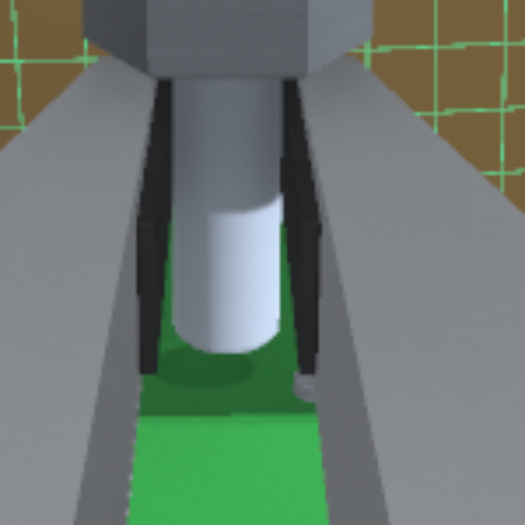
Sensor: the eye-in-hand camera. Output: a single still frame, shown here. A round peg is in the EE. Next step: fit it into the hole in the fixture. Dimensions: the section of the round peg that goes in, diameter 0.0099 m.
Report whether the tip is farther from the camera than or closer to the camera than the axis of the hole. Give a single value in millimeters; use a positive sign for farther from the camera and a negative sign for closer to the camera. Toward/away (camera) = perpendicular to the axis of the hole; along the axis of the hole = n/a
-8.1
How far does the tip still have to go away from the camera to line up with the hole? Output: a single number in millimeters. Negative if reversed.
8.1
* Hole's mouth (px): (203, 360)
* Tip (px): (226, 334)
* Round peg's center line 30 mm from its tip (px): (227, 31)
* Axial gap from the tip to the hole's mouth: 7.4 mm
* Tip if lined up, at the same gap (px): (203, 297)
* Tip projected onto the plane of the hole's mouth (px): (226, 400)
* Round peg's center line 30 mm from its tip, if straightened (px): (227, 31)
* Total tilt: 0°
